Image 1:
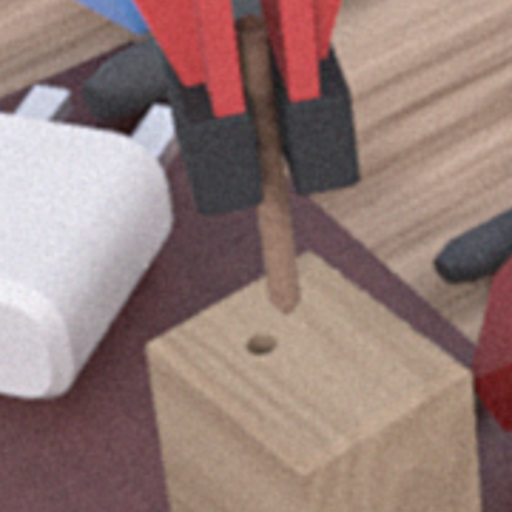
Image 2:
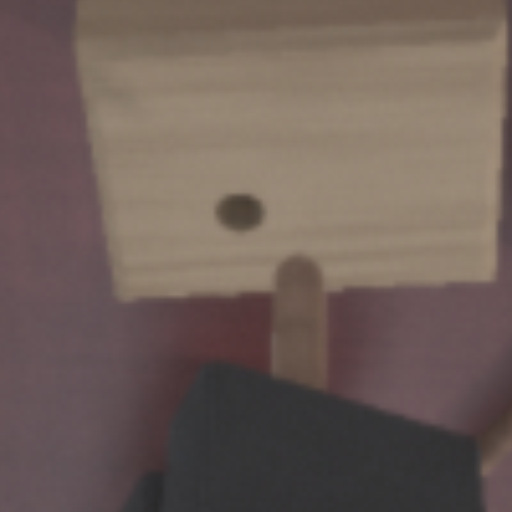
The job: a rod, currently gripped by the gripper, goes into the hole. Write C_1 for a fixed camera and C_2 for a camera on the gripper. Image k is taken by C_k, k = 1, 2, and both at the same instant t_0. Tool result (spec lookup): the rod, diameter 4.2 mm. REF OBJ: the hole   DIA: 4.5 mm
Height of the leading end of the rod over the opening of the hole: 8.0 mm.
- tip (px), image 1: (287, 313)
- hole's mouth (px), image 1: (261, 344)
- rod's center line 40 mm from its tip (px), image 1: (255, 72)
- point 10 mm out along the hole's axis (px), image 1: (254, 289)
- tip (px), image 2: (298, 256)
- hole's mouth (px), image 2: (240, 212)
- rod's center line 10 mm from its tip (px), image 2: (298, 338)
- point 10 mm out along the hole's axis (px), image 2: (240, 288)
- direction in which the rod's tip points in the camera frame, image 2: [0.00, -0.72, 0.69]
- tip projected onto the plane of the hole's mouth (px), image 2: (296, 197)
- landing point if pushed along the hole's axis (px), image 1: (292, 357)
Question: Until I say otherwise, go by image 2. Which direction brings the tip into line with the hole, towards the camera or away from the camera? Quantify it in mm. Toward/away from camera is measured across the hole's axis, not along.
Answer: away, 1.7 mm
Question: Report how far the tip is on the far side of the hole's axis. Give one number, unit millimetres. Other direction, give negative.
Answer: -1.7
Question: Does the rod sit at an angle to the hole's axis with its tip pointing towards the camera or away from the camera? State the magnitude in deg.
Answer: 0°
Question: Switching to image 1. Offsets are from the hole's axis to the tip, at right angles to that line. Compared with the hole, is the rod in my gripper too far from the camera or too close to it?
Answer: It's too close to the camera.
